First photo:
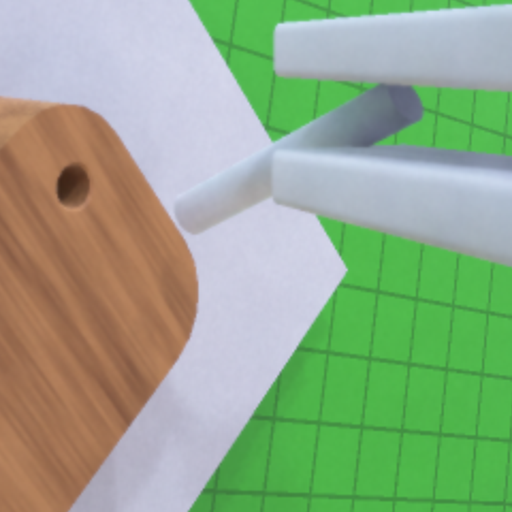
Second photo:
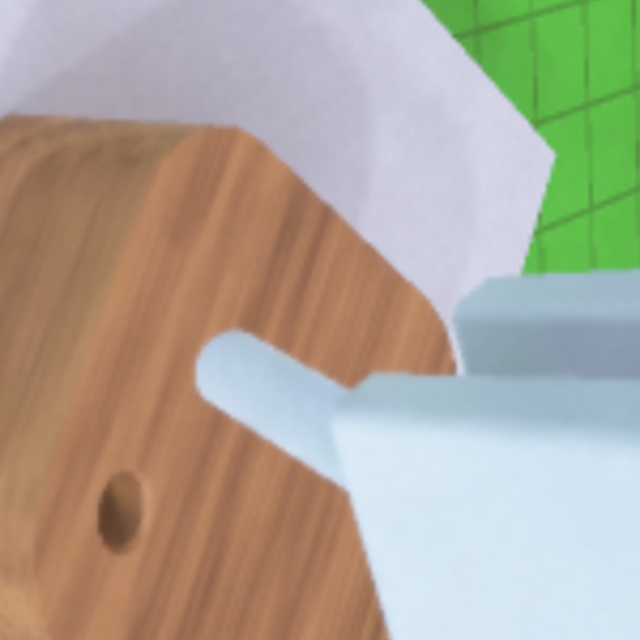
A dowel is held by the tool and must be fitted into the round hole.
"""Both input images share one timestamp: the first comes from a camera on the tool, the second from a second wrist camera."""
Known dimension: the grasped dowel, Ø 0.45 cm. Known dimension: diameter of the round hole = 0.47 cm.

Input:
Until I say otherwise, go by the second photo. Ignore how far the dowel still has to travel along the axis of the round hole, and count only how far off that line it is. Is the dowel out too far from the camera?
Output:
No
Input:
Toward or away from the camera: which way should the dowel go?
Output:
Away from the camera
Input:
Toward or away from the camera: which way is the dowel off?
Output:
Toward the camera
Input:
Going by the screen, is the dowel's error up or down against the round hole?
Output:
The error is up on the screen.
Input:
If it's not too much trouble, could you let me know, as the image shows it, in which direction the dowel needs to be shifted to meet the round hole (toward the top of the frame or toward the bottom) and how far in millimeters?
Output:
Toward the bottom of the frame, 9.3 mm
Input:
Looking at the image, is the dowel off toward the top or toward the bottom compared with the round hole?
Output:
It's off toward the top of the image.
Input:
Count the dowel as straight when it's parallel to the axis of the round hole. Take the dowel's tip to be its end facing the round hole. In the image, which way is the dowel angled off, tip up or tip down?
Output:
Tip up
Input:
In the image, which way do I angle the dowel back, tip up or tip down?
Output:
Tip down
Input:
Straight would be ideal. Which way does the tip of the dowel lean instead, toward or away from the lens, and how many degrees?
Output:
Away from the lens, 25°
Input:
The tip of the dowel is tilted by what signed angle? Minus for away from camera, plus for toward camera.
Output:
-25°
